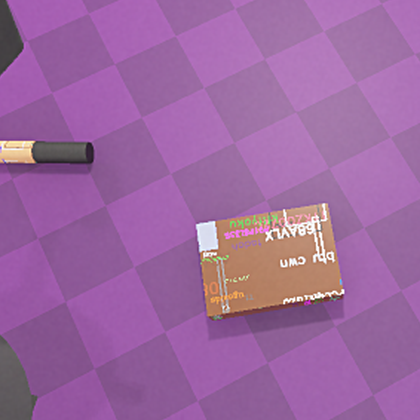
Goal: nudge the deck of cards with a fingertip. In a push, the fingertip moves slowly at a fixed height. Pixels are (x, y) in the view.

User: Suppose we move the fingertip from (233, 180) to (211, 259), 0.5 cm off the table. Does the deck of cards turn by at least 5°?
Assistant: Yes.
